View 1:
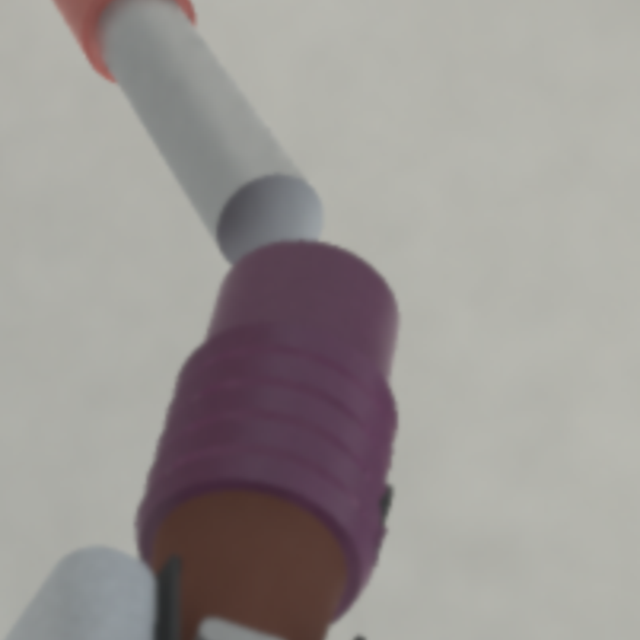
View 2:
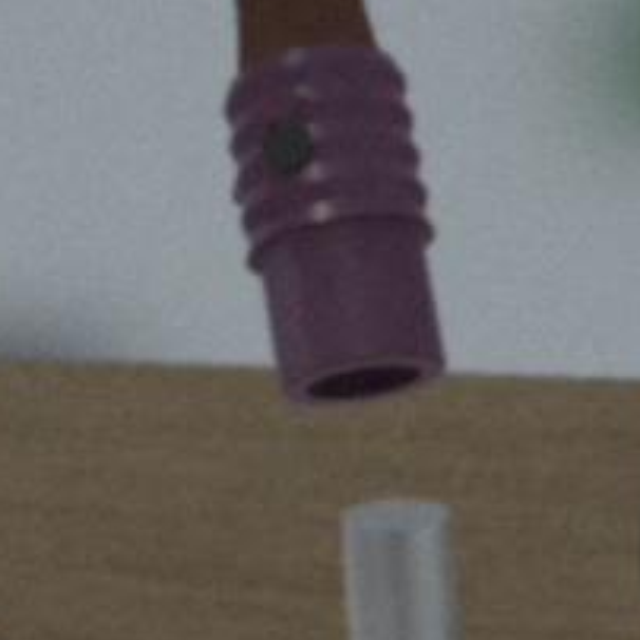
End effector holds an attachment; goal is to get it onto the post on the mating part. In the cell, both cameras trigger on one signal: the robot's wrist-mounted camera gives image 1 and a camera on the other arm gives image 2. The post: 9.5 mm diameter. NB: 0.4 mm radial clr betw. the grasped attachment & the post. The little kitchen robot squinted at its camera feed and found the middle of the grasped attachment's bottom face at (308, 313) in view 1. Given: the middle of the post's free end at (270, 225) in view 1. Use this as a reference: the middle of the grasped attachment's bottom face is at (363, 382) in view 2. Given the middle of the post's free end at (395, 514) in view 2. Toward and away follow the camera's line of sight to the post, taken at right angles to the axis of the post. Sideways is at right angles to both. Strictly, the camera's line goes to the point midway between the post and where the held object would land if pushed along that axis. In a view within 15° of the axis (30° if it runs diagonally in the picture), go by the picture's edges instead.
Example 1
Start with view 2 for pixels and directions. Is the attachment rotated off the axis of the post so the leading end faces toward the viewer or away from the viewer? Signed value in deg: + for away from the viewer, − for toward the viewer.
-27

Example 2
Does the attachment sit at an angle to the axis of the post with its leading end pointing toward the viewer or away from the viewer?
toward
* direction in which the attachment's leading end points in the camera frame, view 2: [0.14, 0.94, -0.33]
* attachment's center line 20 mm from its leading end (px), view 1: (269, 479)
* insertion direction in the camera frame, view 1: [-0.27, -0.54, 0.80]

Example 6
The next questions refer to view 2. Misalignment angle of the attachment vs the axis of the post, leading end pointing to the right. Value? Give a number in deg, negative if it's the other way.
+6

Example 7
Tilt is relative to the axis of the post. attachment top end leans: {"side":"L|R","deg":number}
{"side":"L","deg":6}
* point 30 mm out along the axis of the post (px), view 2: (371, 173)

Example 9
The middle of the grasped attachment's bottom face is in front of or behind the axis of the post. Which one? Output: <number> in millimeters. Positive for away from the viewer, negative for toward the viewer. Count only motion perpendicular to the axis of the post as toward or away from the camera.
+0.6

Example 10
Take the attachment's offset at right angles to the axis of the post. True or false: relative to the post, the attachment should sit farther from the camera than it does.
False
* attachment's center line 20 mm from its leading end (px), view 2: (327, 170)
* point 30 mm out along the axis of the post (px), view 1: (393, 407)
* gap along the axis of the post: 11.8 mm
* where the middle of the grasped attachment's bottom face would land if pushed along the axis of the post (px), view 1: (265, 247)
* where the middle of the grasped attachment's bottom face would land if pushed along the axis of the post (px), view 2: (373, 514)

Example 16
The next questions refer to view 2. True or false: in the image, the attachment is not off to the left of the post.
False

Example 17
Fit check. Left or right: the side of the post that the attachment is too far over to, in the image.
Left

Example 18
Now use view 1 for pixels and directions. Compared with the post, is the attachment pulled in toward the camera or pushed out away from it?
Pushed out
